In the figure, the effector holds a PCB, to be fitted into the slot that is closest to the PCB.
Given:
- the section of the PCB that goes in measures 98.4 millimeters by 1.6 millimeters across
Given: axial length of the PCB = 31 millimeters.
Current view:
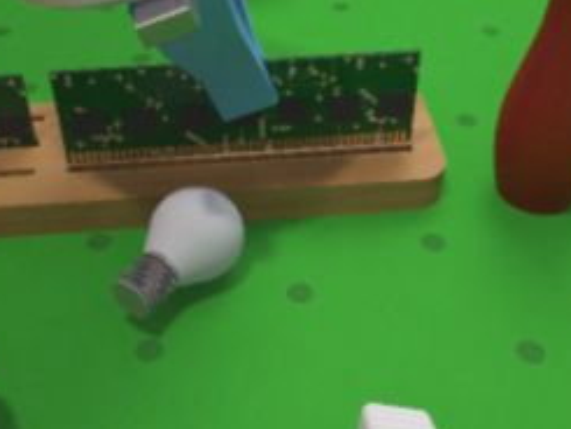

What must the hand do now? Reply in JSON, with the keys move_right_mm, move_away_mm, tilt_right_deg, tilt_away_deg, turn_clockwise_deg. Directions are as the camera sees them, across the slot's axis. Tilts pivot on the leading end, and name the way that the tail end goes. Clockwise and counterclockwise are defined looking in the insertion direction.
{"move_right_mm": 0.0, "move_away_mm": -0.4, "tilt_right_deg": 0, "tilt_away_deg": 0, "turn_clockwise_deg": 0}
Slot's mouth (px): [241, 158]
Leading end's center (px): [241, 151]
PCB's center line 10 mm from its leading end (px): [240, 123]
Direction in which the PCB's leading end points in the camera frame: [0.01, 0.78, 0.63]
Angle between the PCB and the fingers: 20 degrees
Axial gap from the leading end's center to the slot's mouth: 2.4 mm
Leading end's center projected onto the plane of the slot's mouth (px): [241, 157]
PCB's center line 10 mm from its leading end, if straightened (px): [240, 123]
